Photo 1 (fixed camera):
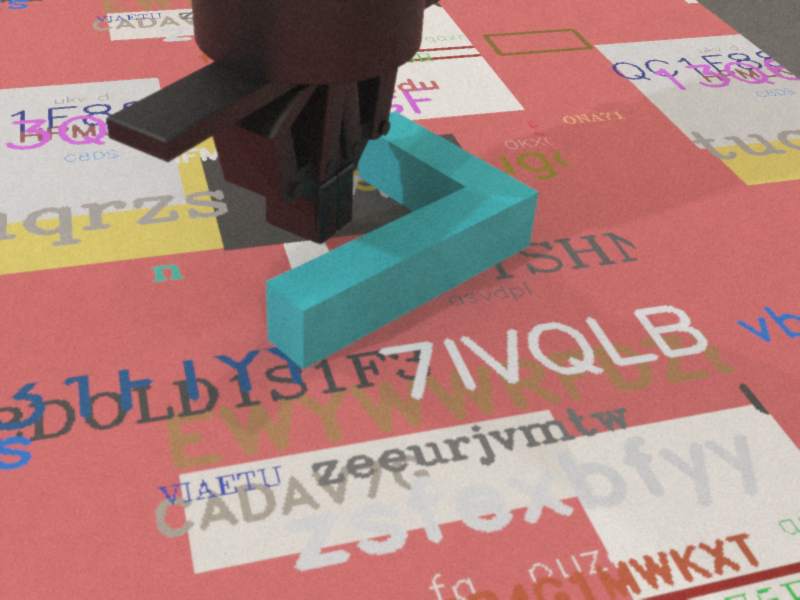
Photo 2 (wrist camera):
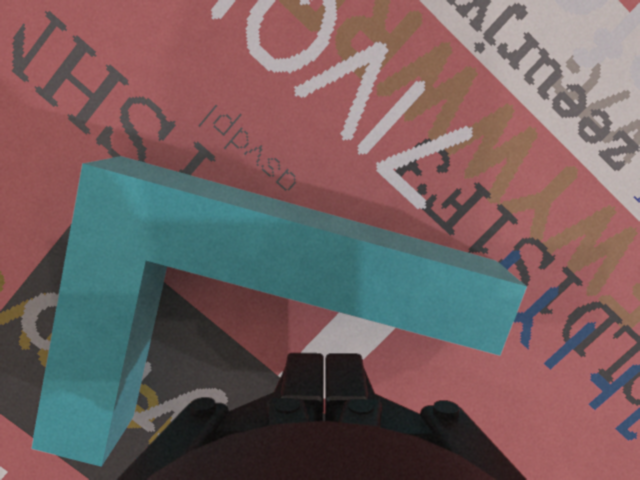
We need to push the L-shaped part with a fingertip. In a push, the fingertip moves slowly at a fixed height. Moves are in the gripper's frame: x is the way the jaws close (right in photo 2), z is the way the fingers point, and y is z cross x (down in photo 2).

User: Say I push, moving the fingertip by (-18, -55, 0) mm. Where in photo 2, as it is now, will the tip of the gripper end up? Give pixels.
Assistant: (237, 152)

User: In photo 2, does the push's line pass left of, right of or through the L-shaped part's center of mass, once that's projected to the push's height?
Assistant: Right of it

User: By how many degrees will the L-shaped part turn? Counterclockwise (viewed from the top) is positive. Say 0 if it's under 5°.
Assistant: 39

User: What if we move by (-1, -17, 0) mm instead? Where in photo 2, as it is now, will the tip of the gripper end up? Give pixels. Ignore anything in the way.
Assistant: (318, 326)
